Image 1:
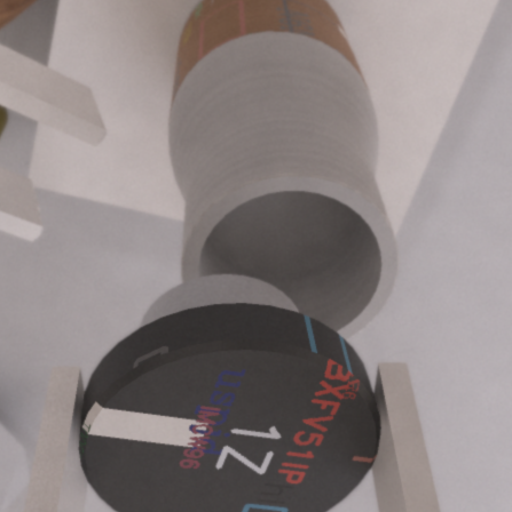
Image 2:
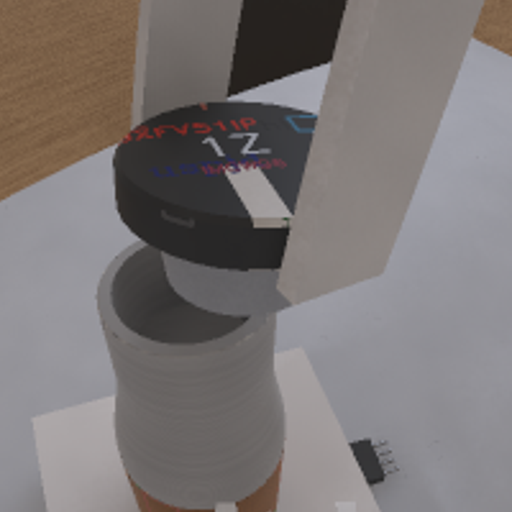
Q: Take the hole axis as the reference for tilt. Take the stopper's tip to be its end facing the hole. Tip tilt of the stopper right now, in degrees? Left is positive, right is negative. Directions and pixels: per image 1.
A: +3°

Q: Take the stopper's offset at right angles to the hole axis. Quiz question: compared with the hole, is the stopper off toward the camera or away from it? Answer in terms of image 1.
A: Away from it

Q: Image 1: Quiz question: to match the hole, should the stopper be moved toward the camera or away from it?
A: Toward it

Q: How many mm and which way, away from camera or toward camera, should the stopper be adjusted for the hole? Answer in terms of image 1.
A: 4.8 mm toward the camera.

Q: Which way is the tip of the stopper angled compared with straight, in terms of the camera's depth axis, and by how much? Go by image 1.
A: Toward the camera, 6°

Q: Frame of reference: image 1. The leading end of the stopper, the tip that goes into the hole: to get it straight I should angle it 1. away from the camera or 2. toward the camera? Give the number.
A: 1

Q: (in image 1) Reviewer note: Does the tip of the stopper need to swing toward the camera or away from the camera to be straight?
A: The tip needs to swing 6° away from the camera.

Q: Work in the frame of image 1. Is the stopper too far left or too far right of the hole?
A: left

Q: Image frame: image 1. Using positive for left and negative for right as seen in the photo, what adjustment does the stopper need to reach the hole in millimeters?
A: -13.2 mm
